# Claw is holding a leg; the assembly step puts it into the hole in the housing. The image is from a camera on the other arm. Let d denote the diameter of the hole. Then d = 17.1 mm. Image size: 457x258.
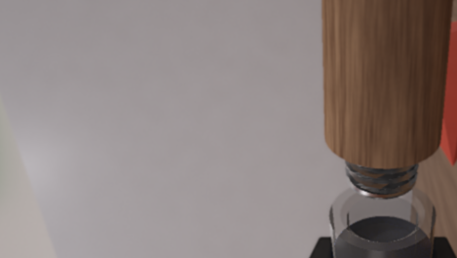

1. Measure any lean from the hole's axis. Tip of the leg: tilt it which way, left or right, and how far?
1.8° to the right
